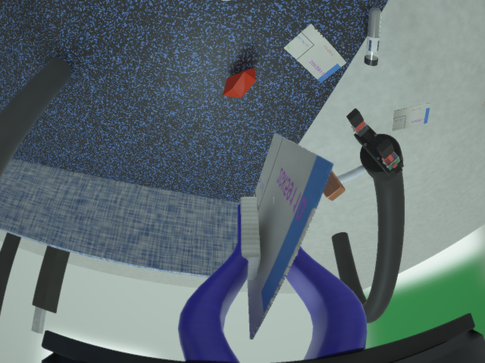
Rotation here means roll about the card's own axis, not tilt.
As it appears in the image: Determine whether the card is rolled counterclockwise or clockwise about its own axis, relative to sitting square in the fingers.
clockwise

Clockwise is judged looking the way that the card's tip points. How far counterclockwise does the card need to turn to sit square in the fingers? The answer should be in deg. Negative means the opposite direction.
17.0

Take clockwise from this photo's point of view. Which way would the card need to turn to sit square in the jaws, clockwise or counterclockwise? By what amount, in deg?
counterclockwise, 17.0 degrees

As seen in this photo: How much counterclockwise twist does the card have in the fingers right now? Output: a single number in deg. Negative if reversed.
-17.0
